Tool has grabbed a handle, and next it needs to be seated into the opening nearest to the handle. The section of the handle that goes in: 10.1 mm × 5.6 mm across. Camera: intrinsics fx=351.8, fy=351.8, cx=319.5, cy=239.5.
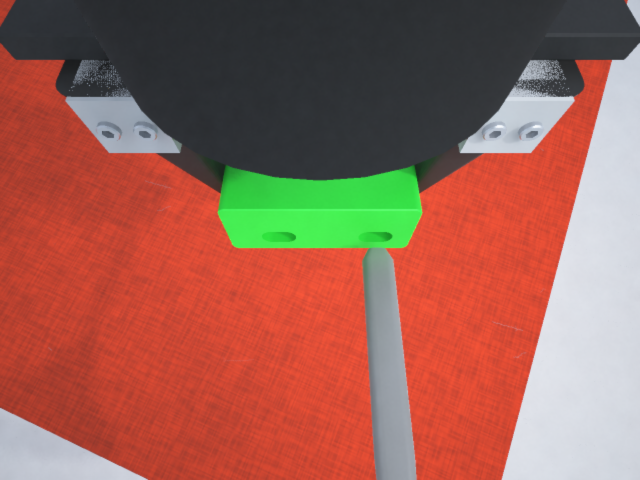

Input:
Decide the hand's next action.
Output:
It's lined up and straight, so push it straight in.
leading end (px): [376, 250]
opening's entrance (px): [375, 237]
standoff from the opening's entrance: 5 mm
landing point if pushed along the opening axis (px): [375, 237]
